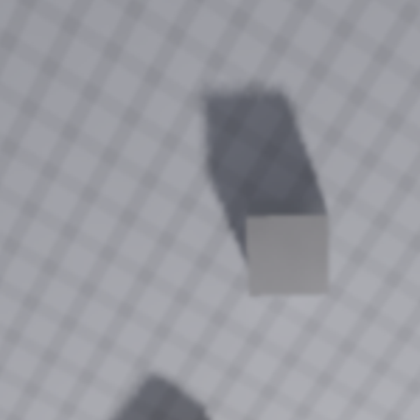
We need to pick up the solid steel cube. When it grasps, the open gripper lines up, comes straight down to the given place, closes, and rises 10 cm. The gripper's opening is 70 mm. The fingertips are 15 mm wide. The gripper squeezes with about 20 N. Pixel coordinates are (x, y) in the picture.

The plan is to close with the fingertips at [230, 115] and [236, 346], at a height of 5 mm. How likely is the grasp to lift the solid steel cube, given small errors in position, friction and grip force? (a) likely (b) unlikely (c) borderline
c
